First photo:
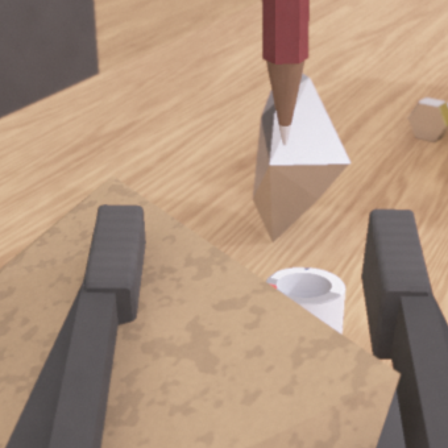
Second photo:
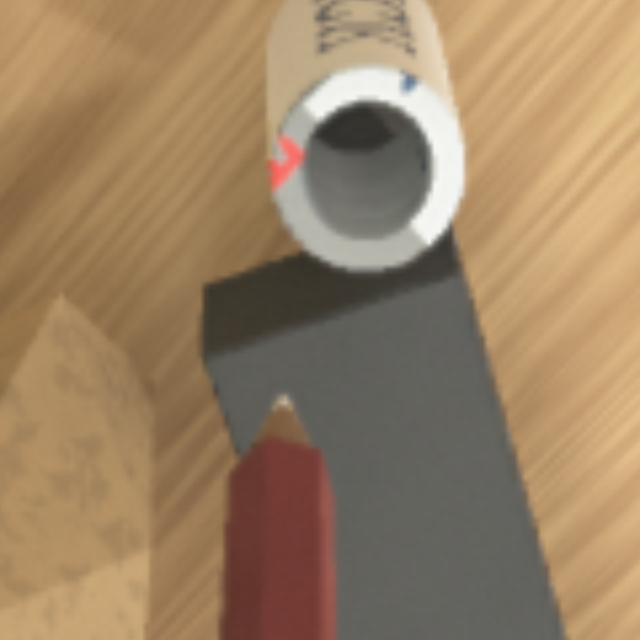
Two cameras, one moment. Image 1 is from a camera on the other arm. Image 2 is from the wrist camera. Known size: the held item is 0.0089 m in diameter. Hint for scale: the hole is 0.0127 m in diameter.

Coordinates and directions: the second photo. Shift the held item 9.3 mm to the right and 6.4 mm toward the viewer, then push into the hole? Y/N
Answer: Yes. It's already straight, so go ahead.
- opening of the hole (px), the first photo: x=304, y=284
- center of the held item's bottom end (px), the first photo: x=284, y=145
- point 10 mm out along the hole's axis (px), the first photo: x=306, y=244
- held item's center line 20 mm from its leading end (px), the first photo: x=285, y=43
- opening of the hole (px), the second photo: x=367, y=171
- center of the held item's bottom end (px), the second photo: x=282, y=401
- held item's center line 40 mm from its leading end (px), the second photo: x=278, y=619
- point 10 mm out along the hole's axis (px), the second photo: x=372, y=207
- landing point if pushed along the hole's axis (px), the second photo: x=276, y=251
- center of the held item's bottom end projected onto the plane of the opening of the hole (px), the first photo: x=280, y=304
